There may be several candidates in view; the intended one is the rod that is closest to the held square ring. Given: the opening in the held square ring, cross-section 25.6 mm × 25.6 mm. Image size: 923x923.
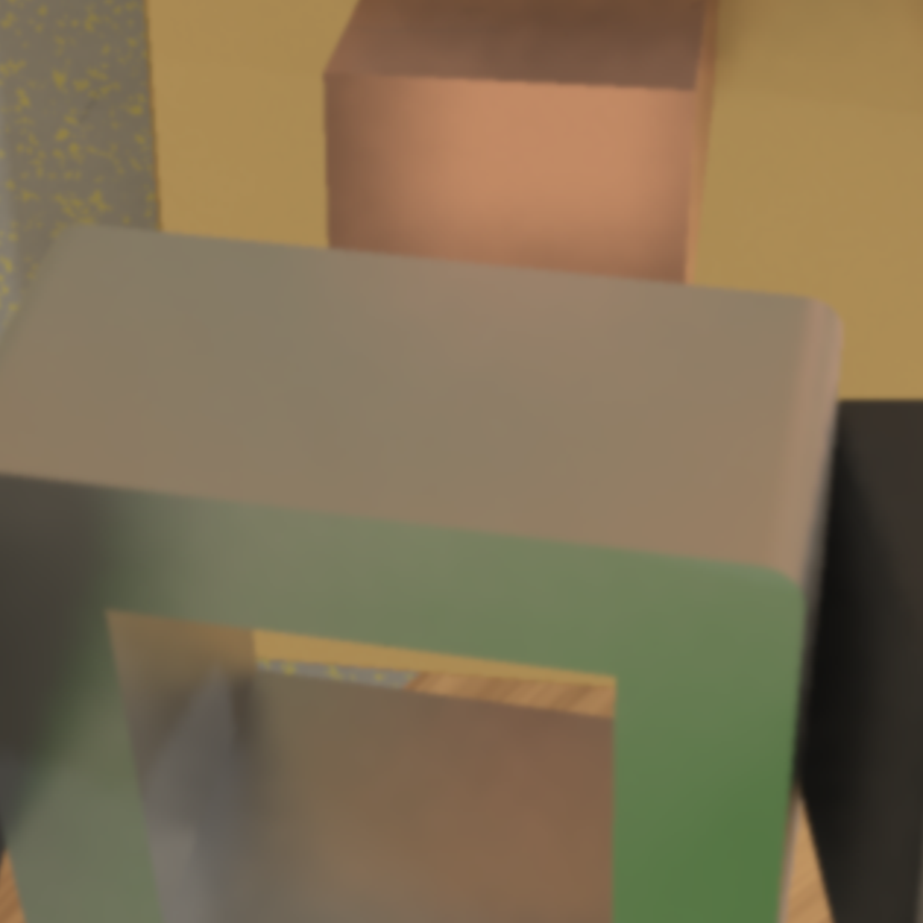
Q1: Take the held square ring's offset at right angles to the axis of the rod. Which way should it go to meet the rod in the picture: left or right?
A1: Left
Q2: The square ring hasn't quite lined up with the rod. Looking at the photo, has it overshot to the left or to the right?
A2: It has overshot to the right.
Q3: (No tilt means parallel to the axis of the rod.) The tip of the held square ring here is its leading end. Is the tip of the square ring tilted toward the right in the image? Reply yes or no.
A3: yes
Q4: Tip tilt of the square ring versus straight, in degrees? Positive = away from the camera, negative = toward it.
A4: -12°
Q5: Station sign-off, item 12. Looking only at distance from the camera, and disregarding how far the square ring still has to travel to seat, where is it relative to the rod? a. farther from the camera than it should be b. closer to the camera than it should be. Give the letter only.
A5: a
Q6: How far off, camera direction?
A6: 5.5 mm too far from the camera.
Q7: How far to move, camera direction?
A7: 5.5 mm toward the camera.
